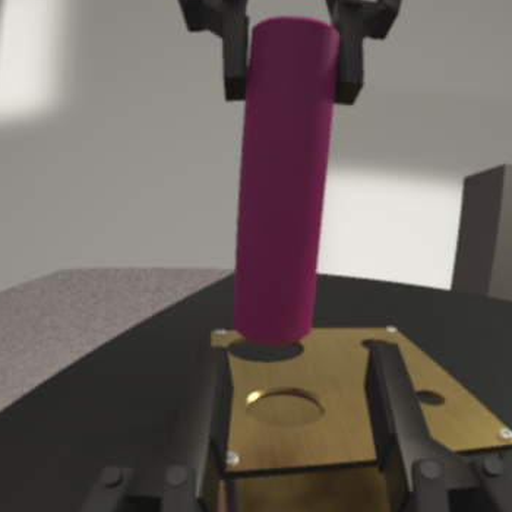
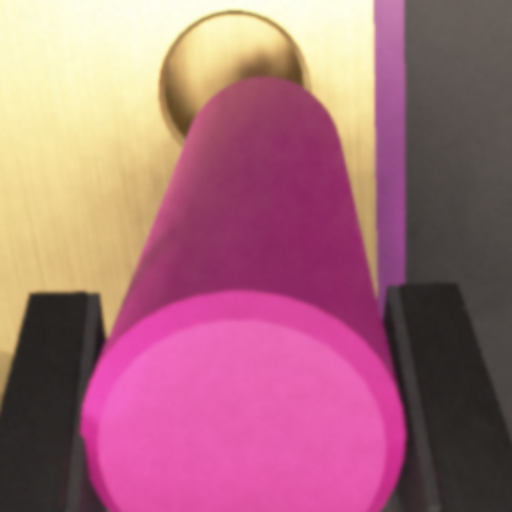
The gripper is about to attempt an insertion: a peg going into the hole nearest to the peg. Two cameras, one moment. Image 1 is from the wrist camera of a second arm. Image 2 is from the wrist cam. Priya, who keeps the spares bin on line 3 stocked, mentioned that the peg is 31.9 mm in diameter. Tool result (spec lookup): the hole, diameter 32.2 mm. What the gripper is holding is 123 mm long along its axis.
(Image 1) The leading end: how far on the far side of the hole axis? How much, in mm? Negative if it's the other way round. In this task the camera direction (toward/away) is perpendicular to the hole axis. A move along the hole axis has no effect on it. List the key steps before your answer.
Leading end at (271, 331), hole at (285, 405)
Gap along the axis ≈ 31.4 mm
Pushed straight in, it lands at (270, 398)
Its miss has a component of 6.4 px farther from the camera
Scale that way ≈ 1.09 px/mm
Offset = 6.4 / 1.09 = 5.9 mm
Final answer: 5.9
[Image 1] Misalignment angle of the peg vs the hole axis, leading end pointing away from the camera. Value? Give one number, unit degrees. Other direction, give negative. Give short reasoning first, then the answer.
If it were straight, the peg would be seen about 71° from end-on
It's seen about 69° from end-on
Its rear end leans 71 - 69 = 2° closer to the camera, so its leading end points farther from the camera
Final answer: 2
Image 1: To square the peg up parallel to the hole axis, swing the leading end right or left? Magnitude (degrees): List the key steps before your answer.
Leading end at (271, 331)
50 mm back along its center line: (280, 209)
If it were straight, that would be at (274, 209)
The difference has a component of 5.6 px right
At about 2.66 px/mm, that's 5.6 / 2.66 = 2.1 mm
Its rear end leans asin(2.1 / 50) = 2° that way, so its leading end points left
Final answer: right, 2°
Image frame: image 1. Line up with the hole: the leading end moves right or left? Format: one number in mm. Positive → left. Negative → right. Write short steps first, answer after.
Leading end at (271, 331), hole at (285, 405)
Gap along the axis ≈ 31.4 mm
Pushed straight in, it lands at (270, 398)
Its miss has a component of 14.9 px left
Scale that way ≈ 2.28 px/mm
Offset = 14.9 / 2.28 = 6.5 mm
Final answer: -6.5
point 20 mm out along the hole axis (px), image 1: (286, 362)
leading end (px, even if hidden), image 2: (263, 157)
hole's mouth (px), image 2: (234, 92)
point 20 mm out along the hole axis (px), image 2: (234, 112)
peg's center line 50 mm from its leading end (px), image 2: (258, 229)
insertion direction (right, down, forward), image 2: [0.01, -0.52, 0.86]
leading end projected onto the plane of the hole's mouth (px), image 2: (260, 120)
